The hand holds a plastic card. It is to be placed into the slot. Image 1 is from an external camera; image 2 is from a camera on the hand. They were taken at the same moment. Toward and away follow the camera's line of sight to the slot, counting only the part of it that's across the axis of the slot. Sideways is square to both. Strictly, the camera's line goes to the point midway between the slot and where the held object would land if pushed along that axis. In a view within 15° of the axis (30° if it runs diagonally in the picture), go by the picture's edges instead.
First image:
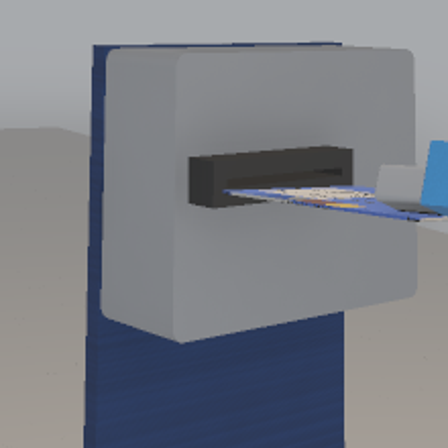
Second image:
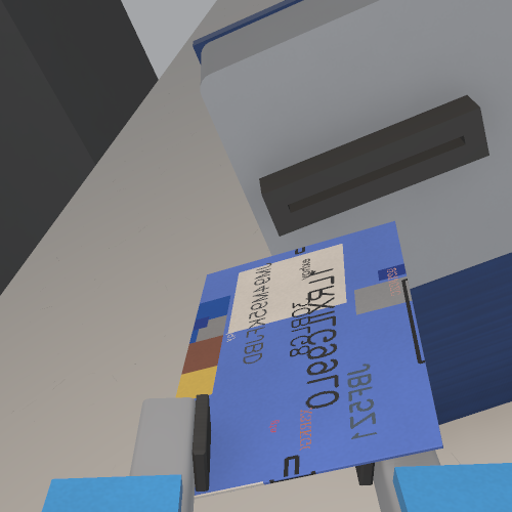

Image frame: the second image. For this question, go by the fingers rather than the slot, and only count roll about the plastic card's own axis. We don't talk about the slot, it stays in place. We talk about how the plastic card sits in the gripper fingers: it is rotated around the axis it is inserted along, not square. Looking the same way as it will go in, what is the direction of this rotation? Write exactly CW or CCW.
CCW
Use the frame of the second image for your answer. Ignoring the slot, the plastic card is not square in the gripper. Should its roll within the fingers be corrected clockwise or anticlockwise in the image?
Clockwise
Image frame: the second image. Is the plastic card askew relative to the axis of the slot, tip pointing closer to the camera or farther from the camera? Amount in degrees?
Farther, 3°
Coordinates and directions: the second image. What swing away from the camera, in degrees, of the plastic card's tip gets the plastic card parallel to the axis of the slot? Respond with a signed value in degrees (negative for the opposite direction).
-3
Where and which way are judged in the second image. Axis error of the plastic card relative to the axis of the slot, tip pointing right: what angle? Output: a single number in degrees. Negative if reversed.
7
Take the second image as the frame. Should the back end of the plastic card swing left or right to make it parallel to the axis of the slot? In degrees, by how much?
Right, 7°
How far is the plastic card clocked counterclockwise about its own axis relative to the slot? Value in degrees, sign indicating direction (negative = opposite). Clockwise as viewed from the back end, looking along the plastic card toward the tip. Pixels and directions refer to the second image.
-2
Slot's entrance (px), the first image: (286, 177)
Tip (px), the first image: (291, 189)
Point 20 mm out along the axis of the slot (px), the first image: (328, 184)
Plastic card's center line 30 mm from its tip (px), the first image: (354, 197)
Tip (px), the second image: (298, 249)
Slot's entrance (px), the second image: (375, 175)
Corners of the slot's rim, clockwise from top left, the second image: (287, 205), (463, 135), (465, 144), (290, 212)
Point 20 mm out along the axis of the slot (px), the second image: (388, 202)
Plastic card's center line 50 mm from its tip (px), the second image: (293, 357)
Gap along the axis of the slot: 30.2 mm
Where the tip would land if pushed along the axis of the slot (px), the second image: (288, 203)
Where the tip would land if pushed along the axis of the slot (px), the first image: (227, 178)
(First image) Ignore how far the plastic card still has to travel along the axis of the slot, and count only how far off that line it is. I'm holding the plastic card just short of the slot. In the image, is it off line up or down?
down
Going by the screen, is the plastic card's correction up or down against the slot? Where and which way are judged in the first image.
The correction is up on the screen.
